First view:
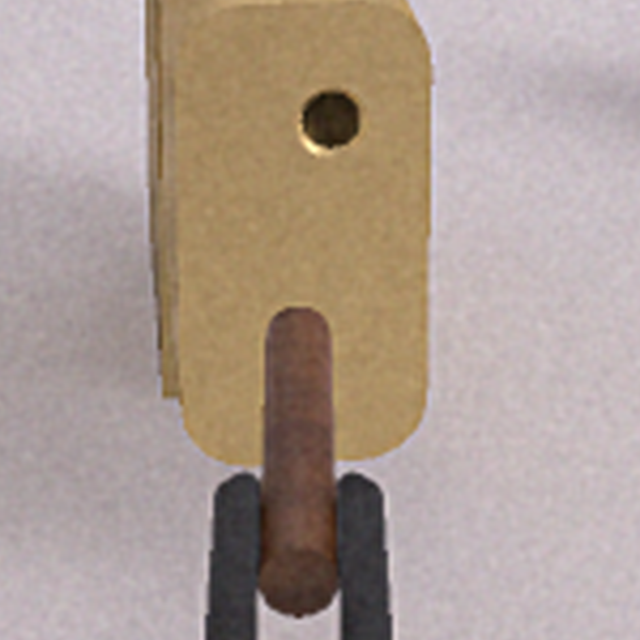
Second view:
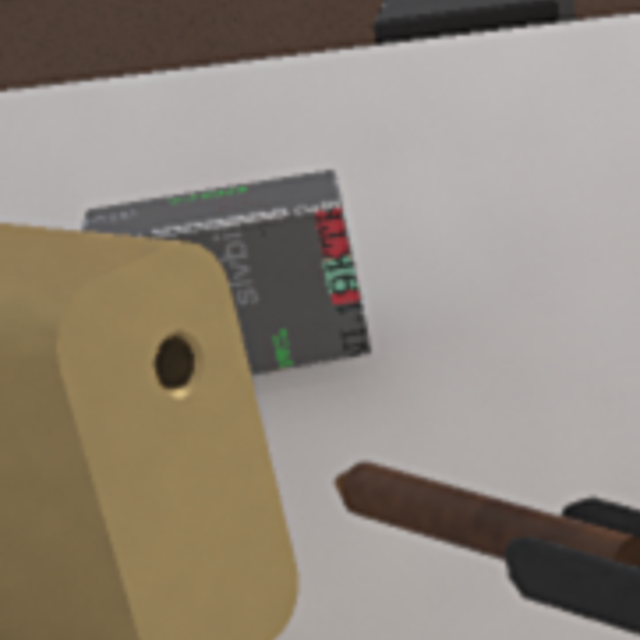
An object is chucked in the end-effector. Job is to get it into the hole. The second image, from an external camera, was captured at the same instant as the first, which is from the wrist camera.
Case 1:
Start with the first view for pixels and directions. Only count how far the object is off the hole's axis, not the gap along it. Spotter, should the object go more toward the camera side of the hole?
Yes
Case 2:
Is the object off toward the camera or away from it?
away
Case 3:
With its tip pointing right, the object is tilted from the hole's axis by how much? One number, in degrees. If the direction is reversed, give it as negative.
+6.0
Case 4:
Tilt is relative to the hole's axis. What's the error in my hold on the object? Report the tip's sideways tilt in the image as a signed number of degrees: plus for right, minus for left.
6.0°
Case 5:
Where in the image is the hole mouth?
[332, 122]
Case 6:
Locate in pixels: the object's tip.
[298, 316]
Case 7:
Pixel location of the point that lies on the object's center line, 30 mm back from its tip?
[298, 539]
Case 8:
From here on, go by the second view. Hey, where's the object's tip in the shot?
[339, 481]
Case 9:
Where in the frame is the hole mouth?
[179, 364]
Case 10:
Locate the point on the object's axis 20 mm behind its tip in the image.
[498, 528]
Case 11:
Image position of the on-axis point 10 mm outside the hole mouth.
[253, 375]
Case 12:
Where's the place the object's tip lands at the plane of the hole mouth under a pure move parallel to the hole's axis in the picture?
[157, 448]
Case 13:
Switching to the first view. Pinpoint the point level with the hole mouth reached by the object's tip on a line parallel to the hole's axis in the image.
[272, 196]
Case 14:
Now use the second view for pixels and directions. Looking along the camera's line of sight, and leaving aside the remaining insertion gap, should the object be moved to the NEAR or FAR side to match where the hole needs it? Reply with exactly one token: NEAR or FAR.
FAR
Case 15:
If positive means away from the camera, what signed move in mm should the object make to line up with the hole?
+1.4 mm
